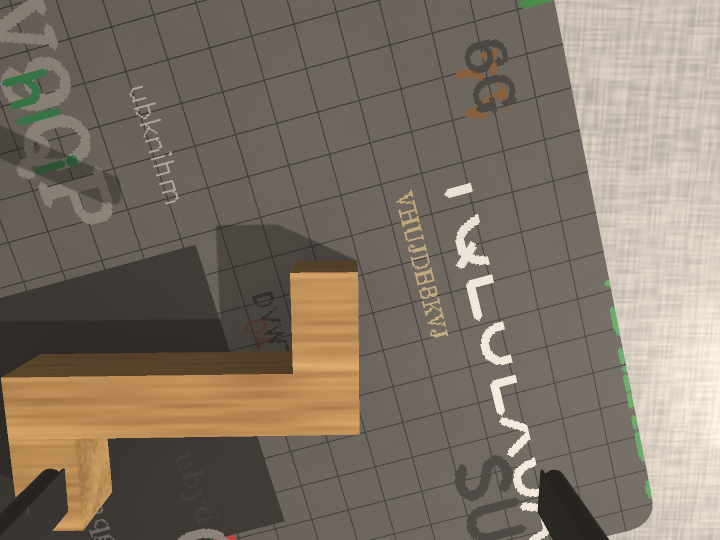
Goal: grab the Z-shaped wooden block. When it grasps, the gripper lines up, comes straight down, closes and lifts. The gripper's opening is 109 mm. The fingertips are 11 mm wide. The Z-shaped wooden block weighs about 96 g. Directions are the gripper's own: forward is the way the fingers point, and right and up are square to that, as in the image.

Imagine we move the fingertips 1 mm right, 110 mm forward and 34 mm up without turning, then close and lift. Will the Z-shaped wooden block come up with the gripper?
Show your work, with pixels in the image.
Open fingertips: (194, 265) and (459, 267)
Their height above the table: 9 mm
Way in: clear.
The fingers overlap it by 19 mm from their tips.
Width at the pads: 25 mm
Once gripped, the pads press on it head-on.
Weight: about 96 g
Center of mass: (192, 392), 76 mm horizontally from the middle of where it's gripped
The pads can hold that.
Answer: Yes.

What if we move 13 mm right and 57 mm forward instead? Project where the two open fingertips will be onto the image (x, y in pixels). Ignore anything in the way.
(190, 394) and (520, 395)

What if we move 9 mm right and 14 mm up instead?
(102, 431) and (582, 433)

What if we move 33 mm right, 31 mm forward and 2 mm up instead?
(236, 424) and (617, 425)

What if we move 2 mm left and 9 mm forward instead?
(75, 469) and (516, 470)

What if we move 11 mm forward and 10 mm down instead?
(90, 503) and (521, 504)

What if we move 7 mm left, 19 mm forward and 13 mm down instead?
(78, 495) and (487, 496)
